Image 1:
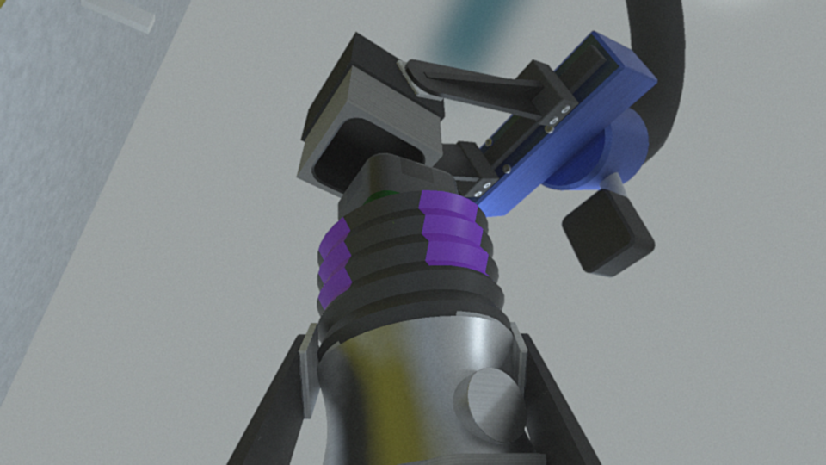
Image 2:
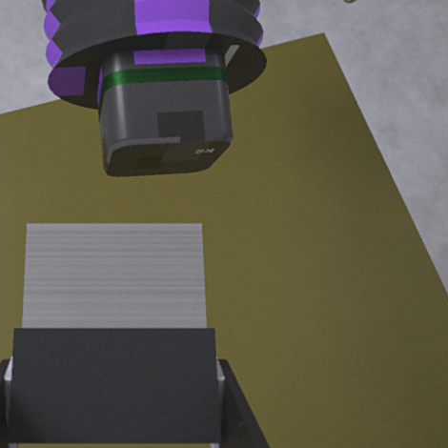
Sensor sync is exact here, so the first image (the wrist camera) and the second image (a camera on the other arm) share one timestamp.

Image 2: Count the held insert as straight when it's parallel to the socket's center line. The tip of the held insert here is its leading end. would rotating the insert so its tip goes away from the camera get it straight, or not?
no

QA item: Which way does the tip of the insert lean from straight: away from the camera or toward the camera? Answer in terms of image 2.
The tip leans 10° away from the camera.

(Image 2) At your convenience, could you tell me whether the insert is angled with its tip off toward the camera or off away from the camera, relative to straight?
Away

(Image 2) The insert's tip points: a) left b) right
b

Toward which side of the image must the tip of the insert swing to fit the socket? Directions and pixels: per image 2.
Left

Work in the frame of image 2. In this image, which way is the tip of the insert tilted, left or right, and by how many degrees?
Right, 4 degrees

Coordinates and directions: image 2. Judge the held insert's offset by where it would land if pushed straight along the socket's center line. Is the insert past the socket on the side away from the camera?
No

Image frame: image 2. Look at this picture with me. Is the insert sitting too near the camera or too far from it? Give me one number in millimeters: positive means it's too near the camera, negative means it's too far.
+3 mm

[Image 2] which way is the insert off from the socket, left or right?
right

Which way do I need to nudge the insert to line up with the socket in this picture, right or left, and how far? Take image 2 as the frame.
Left, 13 mm
